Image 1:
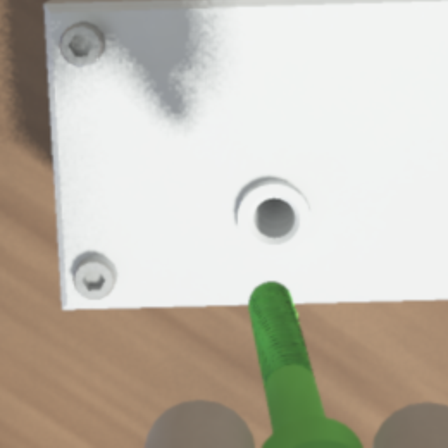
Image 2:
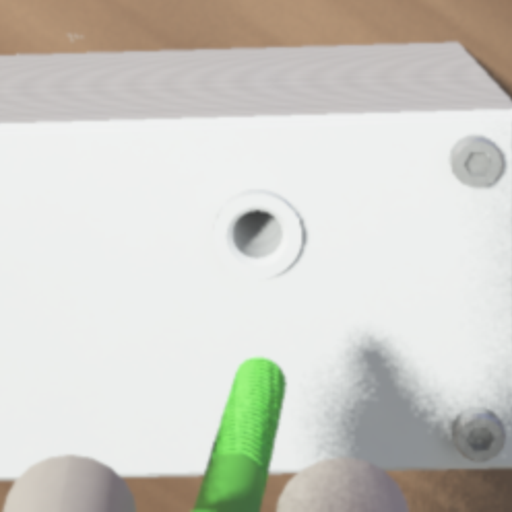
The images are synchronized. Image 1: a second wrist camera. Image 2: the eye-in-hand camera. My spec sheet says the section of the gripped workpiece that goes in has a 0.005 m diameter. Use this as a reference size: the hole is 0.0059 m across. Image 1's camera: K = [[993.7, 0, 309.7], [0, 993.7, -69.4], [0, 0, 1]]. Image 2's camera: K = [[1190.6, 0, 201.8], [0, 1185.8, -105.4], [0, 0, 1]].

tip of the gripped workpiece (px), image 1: (269, 300)
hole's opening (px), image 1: (274, 219)
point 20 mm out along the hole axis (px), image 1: (266, 285)
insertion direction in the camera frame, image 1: [0.01, -0.10, 0.99]
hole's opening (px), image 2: (257, 236)
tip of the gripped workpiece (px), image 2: (260, 381)
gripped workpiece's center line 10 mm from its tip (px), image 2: (246, 437)
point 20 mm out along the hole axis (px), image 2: (265, 314)
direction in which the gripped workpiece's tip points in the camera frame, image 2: [0.17, -0.07, 0.98]
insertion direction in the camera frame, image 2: [0.01, -0.10, 0.99]
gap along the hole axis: 28.6 mm
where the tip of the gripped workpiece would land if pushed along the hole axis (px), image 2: (250, 256)
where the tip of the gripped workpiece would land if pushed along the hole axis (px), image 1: (279, 203)
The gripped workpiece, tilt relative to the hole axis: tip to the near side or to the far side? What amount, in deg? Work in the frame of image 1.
near side, 0.6°
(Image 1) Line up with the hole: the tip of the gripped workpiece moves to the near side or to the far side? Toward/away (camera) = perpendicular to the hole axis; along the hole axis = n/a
far side
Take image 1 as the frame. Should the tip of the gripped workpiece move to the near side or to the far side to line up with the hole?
far side
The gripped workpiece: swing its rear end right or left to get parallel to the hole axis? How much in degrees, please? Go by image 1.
left, 9.5°
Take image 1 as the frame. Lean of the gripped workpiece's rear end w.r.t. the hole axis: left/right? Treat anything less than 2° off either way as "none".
right
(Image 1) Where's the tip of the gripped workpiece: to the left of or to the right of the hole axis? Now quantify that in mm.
right, 0.5 mm
